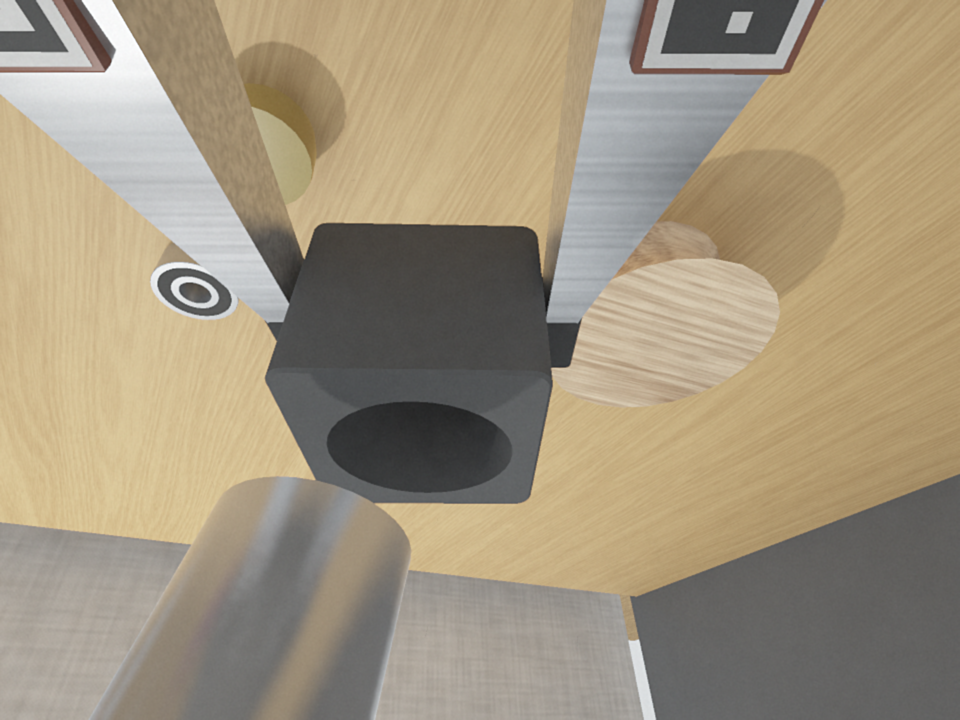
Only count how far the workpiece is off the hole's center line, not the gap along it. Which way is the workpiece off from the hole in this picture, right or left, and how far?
Left, 15.7 mm
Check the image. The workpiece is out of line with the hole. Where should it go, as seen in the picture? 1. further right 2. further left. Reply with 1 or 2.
1
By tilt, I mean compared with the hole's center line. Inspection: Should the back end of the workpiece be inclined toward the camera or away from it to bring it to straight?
The back end should be inclined 10° away from the camera.
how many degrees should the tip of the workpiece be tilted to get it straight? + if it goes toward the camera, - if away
+10°
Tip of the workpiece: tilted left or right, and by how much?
Right by 8°
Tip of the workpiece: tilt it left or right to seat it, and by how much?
Left by 8°
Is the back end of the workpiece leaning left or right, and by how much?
Left, 8°
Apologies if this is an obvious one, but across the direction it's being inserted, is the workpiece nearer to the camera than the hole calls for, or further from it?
nearer
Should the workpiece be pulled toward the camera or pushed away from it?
pushed
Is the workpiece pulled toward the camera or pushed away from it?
pulled
